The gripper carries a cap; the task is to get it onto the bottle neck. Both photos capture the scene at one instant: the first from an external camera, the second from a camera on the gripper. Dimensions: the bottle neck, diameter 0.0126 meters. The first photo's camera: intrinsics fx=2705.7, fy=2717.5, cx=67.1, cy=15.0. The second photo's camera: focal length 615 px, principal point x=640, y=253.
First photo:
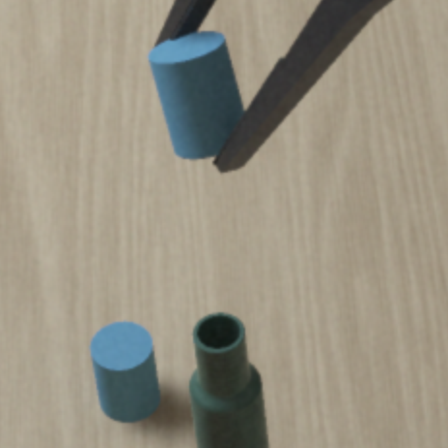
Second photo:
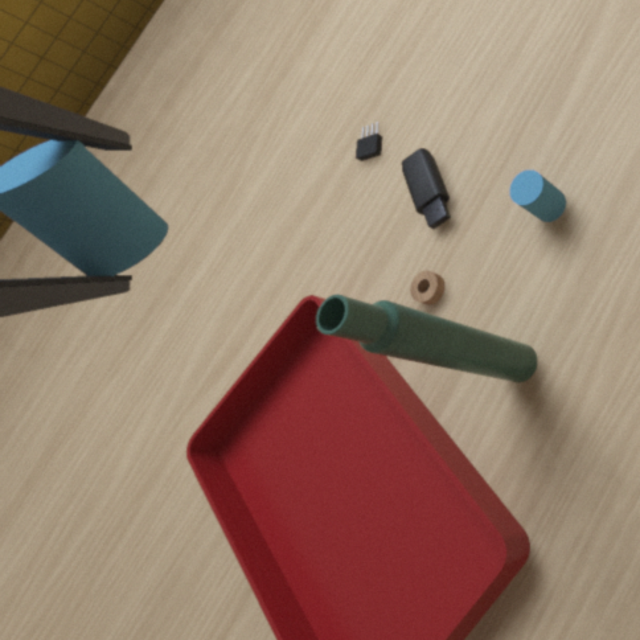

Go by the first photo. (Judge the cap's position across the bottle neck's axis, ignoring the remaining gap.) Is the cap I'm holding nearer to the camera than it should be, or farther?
It's farther than it should be.
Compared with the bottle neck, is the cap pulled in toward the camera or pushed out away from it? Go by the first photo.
Pushed out
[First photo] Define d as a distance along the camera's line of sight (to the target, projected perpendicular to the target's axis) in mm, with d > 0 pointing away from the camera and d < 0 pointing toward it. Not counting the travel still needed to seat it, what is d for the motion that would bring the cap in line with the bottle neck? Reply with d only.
-3.6
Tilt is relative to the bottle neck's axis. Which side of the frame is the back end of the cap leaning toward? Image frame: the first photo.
Left
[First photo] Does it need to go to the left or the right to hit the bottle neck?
left
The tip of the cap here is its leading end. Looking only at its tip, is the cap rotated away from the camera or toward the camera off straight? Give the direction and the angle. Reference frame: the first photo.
Toward the camera, 25°
